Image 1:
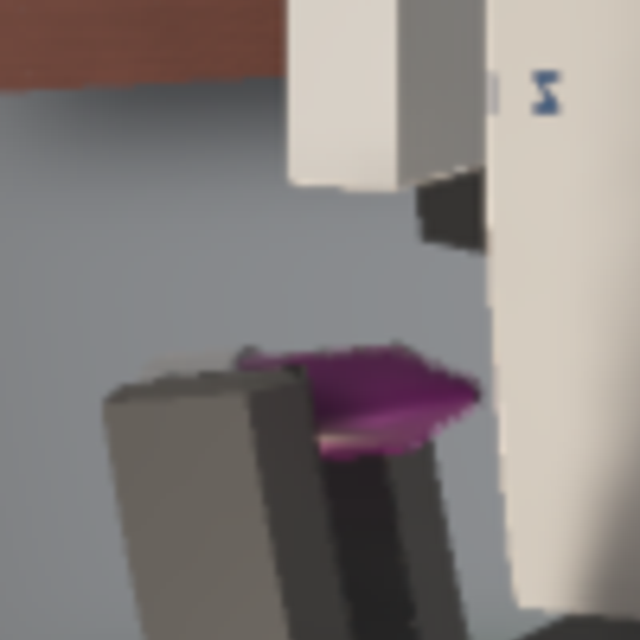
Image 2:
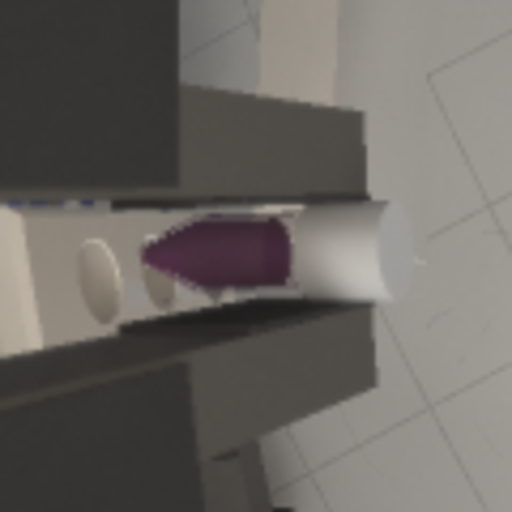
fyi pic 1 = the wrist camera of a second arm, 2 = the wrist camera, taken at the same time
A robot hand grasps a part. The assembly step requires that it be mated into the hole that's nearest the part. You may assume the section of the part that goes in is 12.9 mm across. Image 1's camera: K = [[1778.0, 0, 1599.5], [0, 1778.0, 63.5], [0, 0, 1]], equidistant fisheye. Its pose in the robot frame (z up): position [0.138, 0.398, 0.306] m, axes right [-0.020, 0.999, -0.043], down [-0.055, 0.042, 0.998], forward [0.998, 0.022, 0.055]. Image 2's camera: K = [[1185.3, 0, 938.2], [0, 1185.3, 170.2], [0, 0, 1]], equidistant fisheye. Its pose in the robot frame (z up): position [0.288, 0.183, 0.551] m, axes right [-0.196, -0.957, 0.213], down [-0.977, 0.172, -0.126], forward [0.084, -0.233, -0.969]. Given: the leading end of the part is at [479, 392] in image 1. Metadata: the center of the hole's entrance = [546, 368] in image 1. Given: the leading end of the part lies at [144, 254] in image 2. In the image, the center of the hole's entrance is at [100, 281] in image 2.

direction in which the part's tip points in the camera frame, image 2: [-1.00, 0.03, -0.07]

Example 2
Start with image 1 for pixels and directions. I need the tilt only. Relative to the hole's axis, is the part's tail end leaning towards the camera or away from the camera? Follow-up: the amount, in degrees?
towards, 8°

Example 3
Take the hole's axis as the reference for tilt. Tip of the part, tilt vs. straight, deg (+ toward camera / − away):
-8°
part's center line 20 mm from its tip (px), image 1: [343, 403]

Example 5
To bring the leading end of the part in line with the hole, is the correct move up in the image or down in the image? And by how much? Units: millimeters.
up, 3.1 mm

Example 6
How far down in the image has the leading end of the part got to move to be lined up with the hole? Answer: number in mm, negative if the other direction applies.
-3.1

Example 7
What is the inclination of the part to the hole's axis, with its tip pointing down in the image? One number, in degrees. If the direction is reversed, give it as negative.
-7
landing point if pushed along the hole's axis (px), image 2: [88, 266]
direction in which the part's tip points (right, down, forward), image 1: [0.98, -0.11, 0.17]
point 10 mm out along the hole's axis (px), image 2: [146, 272]

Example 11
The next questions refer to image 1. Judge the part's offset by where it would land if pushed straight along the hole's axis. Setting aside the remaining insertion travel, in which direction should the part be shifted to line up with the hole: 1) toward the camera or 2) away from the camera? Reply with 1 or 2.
1

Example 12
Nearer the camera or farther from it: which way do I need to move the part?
Nearer the camera.
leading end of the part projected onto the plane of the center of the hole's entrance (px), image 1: [561, 397]
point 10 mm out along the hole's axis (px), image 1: [477, 365]

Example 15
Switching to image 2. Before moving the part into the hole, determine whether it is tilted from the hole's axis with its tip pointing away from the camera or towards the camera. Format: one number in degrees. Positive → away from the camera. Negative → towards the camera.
6
